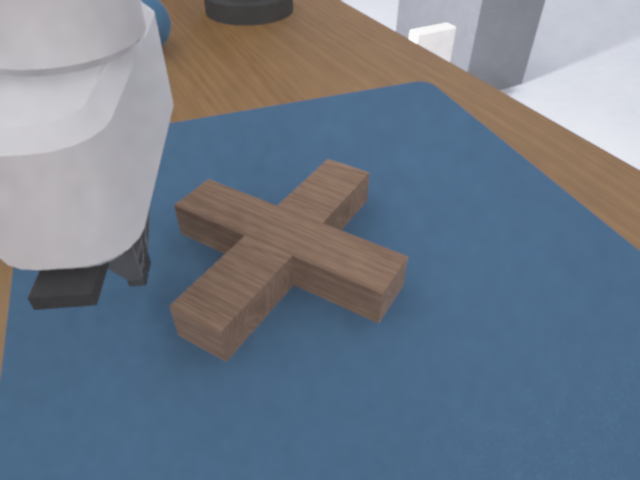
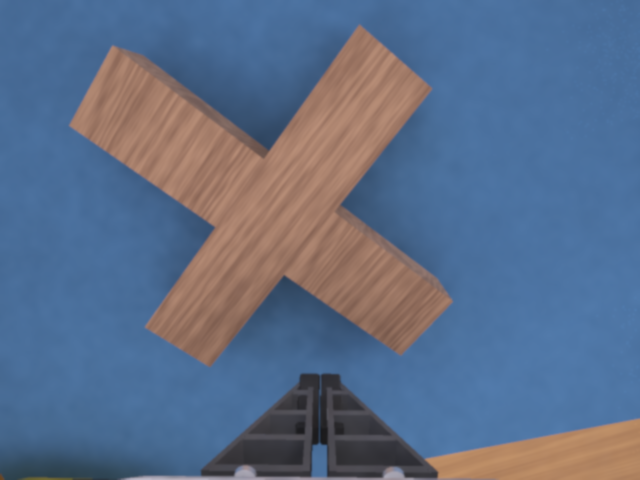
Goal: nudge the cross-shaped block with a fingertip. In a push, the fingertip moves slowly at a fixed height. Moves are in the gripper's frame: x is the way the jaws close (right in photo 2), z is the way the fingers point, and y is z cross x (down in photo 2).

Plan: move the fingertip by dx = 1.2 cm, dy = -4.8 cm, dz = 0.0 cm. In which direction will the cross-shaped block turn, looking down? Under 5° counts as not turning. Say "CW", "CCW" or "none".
CCW

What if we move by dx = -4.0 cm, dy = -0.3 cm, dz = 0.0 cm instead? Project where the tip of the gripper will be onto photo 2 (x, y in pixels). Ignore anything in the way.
[211, 374]

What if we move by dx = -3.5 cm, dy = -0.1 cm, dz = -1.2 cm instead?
[218, 401]

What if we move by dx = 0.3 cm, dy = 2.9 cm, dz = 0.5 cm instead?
[326, 433]
